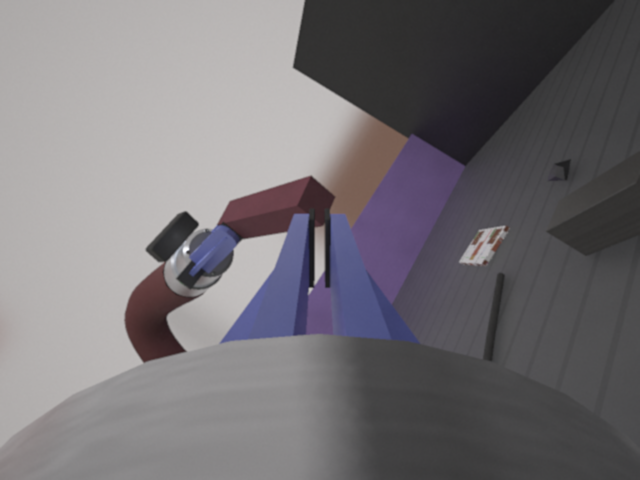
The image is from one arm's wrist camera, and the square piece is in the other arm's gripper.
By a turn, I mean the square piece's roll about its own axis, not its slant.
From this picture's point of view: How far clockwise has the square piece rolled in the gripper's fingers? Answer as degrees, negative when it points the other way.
-11.8
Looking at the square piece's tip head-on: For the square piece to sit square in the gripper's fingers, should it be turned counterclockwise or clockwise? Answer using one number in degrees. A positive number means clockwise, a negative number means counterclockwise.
11.8
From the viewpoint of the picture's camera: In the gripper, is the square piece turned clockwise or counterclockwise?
counterclockwise
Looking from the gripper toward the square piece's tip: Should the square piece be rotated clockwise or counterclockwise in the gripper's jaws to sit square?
counterclockwise
